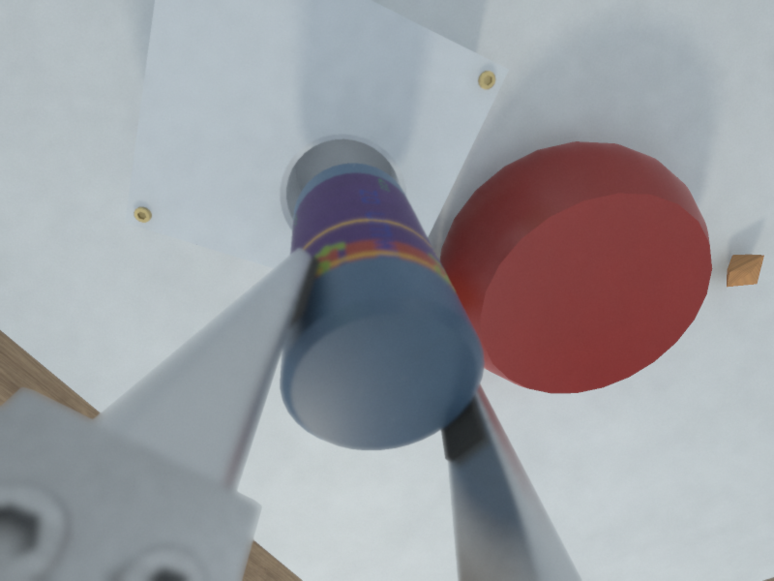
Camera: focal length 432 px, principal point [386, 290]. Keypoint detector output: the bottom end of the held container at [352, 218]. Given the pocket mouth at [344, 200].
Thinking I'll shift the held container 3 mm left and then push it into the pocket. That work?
Not yet. Swing the held container's tail end 3° left and 3° closer to the camera, pivoting on its leading end. Then make that move, and push it straight in.
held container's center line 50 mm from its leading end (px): [369, 304]
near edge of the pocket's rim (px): [342, 140]
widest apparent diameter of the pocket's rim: 116 px
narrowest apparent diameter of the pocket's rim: 111 px
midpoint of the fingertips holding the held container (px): [382, 330]
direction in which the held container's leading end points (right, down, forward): [-0.15, -0.54, 0.83]
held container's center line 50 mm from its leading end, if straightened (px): [356, 295]
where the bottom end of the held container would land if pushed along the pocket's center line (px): [351, 201]
